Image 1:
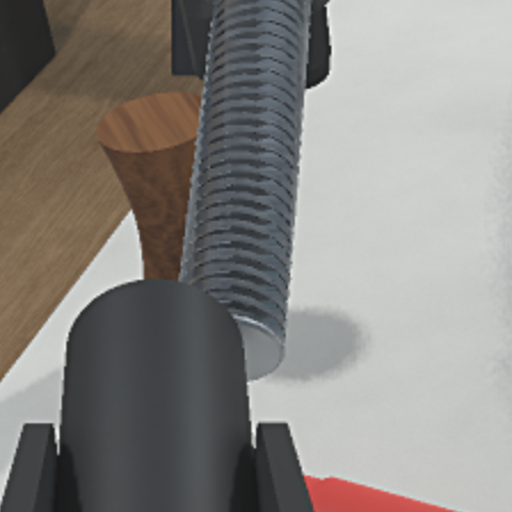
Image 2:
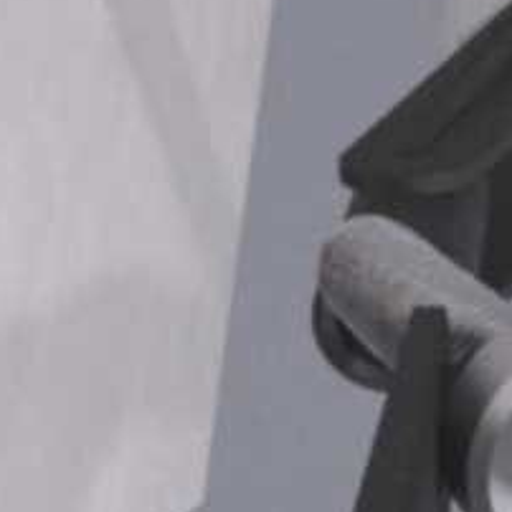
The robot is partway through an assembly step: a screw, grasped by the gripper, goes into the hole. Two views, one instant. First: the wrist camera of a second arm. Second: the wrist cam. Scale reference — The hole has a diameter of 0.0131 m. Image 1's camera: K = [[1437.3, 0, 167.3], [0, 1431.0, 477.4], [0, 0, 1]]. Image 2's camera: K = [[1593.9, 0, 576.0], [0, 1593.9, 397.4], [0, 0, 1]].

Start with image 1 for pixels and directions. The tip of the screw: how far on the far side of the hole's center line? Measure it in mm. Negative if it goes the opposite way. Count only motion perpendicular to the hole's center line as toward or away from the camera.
2
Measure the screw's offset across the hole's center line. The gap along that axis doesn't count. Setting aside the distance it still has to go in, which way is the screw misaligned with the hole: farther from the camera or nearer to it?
Farther
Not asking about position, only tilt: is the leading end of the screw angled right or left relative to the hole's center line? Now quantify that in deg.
Left, 7.5°
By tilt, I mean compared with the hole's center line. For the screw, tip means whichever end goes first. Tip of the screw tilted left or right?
Left
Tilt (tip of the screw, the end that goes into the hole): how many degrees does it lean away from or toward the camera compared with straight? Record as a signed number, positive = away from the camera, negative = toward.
20.4°
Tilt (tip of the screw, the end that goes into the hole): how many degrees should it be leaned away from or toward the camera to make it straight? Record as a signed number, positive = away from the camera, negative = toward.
-20.4°
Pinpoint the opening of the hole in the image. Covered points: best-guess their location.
(155, 355)
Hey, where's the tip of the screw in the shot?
(227, 353)
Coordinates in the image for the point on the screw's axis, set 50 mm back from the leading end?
(261, 16)
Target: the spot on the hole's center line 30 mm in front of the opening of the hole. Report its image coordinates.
(153, 210)
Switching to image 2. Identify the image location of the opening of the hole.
(391, 320)
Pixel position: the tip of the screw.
(368, 267)
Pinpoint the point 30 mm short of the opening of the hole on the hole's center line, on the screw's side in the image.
(361, 441)
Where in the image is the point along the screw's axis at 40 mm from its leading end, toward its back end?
(481, 367)
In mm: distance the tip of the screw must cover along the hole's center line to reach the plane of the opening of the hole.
3 mm
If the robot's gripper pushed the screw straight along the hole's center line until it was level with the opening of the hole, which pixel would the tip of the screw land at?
(371, 258)
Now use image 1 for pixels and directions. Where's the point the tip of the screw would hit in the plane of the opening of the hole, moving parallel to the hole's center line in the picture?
(228, 369)
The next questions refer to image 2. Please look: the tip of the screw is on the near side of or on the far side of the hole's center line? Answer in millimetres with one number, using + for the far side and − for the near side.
-7
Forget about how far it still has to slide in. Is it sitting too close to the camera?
Yes
